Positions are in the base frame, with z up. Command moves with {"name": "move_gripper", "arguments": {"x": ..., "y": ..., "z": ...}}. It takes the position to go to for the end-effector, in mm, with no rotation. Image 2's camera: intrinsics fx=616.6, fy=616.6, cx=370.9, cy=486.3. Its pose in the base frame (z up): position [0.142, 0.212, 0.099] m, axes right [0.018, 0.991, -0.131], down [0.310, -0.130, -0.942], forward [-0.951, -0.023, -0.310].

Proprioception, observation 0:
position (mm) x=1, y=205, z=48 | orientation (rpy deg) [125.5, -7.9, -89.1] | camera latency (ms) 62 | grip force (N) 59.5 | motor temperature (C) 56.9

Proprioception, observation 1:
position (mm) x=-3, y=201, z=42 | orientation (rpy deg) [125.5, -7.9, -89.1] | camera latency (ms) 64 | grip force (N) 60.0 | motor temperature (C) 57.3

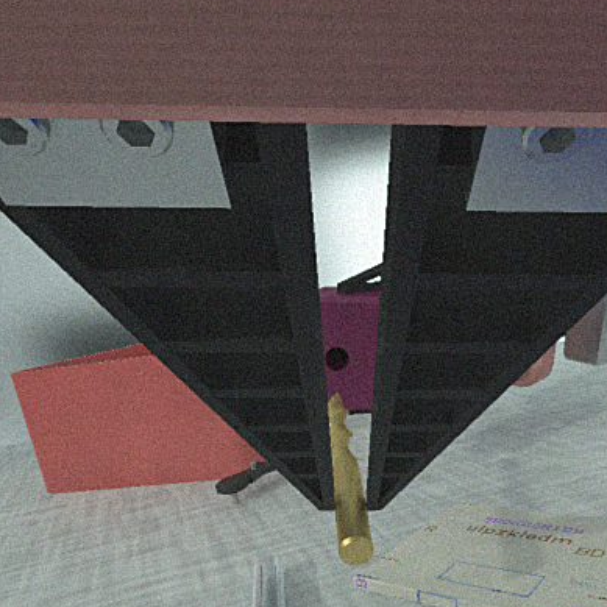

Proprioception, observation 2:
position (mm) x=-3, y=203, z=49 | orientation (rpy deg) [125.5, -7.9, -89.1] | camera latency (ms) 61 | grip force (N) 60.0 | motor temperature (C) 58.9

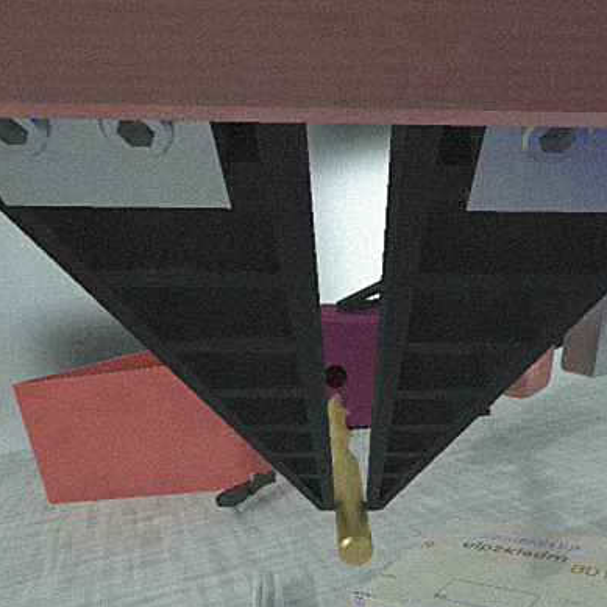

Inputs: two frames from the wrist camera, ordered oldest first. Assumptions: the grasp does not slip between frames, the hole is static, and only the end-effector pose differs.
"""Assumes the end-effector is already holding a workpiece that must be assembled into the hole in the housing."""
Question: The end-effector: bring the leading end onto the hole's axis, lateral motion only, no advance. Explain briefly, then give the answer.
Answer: Now at x=-3, y=203, z=49
Move by x=1, y=0, z=6
x: -3 + 1 = -2
y: 203 + 0 = 203
z: 49 + 6 = 55
Answer: {"name": "move_gripper", "arguments": {"x": -2, "y": 203, "z": 55}}
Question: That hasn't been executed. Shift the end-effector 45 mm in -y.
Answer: {"name": "move_gripper", "arguments": {"x": -3, "y": 158, "z": 49}}
